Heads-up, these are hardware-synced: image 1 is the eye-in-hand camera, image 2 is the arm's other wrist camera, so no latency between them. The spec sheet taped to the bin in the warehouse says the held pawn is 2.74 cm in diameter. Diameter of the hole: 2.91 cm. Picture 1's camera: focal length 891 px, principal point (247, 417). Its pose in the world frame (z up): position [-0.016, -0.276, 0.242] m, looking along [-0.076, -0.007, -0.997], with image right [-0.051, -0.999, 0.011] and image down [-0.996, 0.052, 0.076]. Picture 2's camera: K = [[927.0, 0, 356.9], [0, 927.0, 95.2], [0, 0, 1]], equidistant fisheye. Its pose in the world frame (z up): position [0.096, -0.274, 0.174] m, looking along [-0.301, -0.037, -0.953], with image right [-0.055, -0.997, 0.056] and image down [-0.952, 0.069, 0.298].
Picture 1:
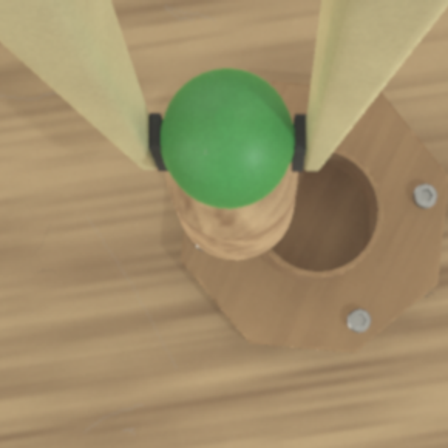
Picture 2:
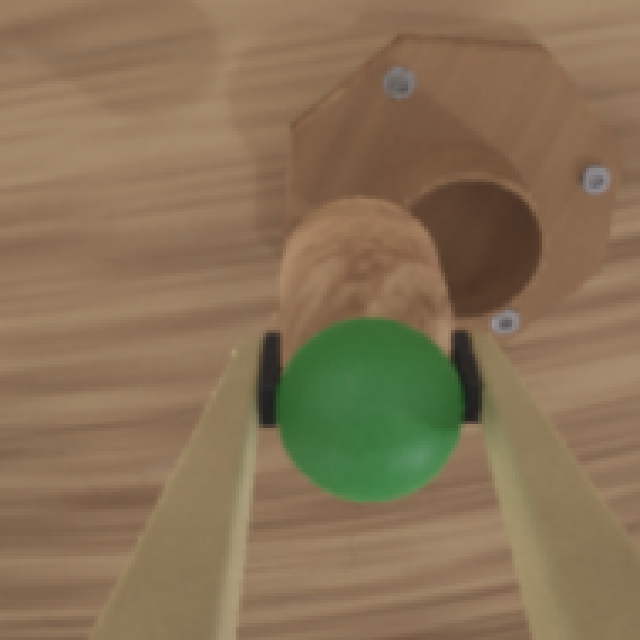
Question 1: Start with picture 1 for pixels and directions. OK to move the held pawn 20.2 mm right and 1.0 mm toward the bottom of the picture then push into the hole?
No. Swing the held pawn's back end 5° toward the bottom of the picture, pivoting on its leading end. Then make that move, and guide it straight in.
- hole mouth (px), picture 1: (318, 211)
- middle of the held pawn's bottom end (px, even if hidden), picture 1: (235, 202)
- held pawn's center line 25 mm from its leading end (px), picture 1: (231, 172)
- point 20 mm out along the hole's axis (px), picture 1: (326, 197)
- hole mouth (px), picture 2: (466, 251)
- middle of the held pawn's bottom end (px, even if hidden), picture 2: (359, 270)
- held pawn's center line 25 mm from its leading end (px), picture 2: (364, 335)
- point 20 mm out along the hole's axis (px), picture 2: (485, 306)
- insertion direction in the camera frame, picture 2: [-0.06, -0.30, 0.95]
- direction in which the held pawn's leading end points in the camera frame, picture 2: [-0.03, -0.22, 0.98]
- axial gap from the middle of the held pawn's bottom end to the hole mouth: 7.4 mm
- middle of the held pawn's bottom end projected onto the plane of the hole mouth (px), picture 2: (357, 250)
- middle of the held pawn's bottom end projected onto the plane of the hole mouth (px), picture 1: (235, 207)
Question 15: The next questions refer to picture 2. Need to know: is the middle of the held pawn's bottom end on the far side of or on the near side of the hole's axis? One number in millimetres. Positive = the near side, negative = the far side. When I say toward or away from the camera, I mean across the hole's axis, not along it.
+5.6
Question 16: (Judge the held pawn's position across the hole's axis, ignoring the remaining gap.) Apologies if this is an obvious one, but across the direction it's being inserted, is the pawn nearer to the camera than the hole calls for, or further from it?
nearer
